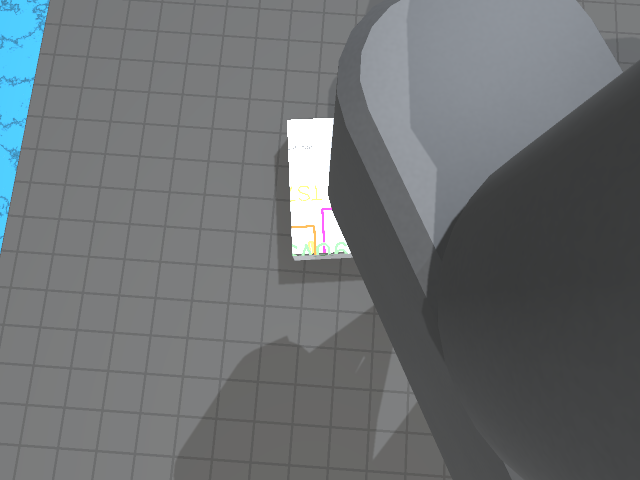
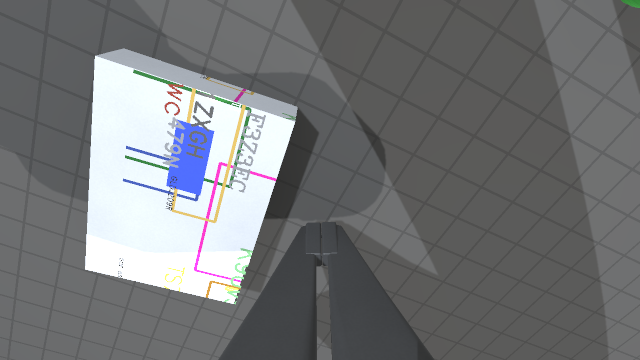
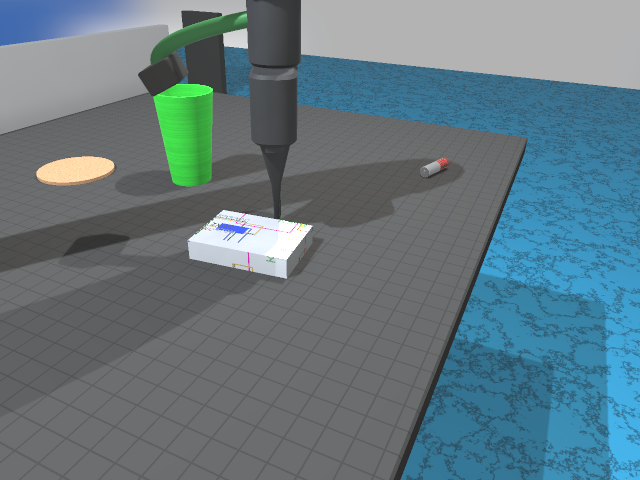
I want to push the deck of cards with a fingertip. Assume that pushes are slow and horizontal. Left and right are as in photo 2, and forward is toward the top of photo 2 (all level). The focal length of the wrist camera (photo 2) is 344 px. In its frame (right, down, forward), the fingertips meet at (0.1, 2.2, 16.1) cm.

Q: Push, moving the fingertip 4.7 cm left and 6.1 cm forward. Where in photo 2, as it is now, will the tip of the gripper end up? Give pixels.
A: (199, 98)

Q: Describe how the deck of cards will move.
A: It slides, and turns counterclockwise by about 40° (seen from above).
